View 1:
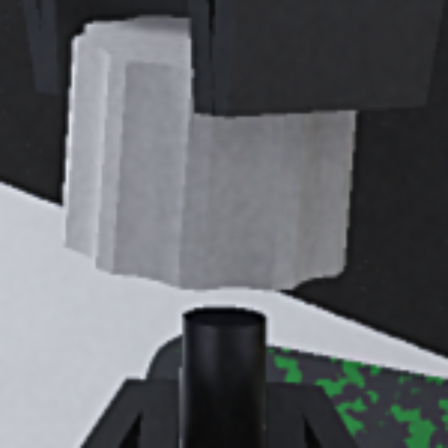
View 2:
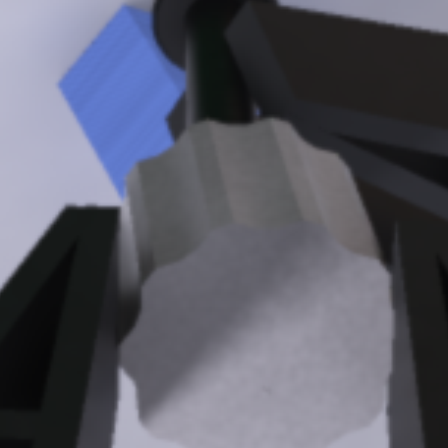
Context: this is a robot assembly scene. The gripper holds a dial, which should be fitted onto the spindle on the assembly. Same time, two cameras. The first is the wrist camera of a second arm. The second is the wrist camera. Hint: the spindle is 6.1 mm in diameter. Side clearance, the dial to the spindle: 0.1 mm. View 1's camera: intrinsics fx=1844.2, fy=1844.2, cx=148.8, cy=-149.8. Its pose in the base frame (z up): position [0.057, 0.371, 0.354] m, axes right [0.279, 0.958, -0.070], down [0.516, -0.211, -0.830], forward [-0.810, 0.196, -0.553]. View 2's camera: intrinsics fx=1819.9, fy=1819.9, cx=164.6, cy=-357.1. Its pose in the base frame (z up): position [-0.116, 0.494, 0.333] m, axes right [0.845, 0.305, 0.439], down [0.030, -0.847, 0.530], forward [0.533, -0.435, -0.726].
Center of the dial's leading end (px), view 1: (204, 244)
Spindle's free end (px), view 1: (224, 316)
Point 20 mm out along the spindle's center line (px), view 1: (230, 40)
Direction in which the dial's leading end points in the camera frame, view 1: [-0.07, 0.99, 0.09]
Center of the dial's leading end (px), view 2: (235, 235)
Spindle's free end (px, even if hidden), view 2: (226, 174)
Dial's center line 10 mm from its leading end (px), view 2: (254, 310)
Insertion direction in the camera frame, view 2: [0.00, -0.23, 0.97]
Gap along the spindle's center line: 5 mm
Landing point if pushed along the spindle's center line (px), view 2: (232, 198)
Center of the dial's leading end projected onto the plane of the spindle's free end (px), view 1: (203, 321)
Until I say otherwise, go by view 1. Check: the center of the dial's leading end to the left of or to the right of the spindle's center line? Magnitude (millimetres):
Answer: 2 mm left
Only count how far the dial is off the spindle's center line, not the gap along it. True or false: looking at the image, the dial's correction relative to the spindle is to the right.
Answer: True
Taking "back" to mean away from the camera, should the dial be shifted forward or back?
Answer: back
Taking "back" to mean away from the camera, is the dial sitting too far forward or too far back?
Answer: too far forward
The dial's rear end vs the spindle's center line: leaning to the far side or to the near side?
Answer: Near side
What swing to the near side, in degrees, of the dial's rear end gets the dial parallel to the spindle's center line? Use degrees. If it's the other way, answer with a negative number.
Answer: -5
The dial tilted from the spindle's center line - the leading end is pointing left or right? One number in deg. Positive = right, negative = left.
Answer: -3
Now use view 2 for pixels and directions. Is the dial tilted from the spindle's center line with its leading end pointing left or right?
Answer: Left
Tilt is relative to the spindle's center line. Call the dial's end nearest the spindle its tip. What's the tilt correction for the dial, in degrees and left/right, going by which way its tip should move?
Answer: 6° right
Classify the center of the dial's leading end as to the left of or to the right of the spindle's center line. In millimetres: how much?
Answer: 0 mm
